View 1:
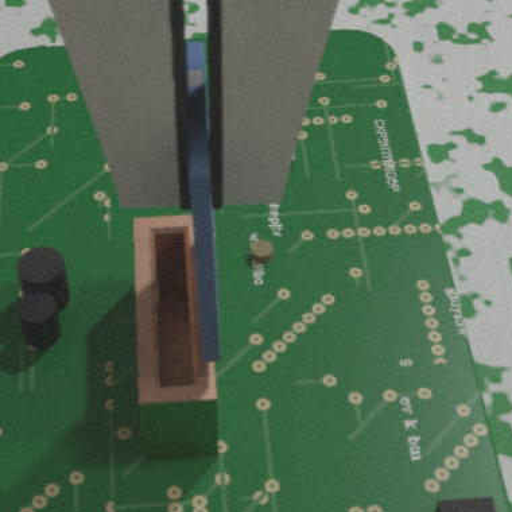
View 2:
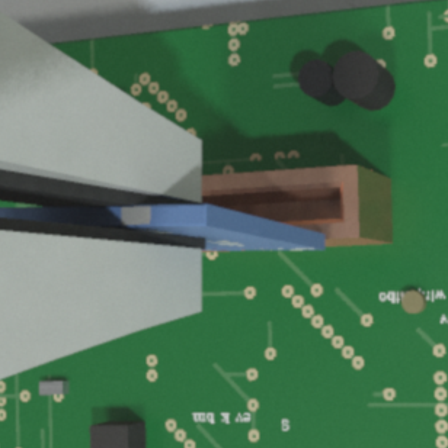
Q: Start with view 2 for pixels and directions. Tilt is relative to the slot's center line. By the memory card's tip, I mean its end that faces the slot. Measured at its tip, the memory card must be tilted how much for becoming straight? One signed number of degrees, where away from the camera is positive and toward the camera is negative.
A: -3°
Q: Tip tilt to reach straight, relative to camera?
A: 3° toward the camera.
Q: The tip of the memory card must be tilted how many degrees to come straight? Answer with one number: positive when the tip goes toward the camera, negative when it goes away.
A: +3°
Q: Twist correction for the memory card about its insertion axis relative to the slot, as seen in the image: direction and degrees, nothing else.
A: counterclockwise 2°
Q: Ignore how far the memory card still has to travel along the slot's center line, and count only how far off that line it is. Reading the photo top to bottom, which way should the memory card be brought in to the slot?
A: Toward the top
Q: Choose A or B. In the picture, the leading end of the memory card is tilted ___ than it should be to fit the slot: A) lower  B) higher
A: A
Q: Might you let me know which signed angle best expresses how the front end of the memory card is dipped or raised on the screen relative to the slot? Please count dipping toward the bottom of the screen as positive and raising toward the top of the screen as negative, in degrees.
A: +2°
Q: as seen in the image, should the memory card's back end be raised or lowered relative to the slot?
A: it should be lowered.
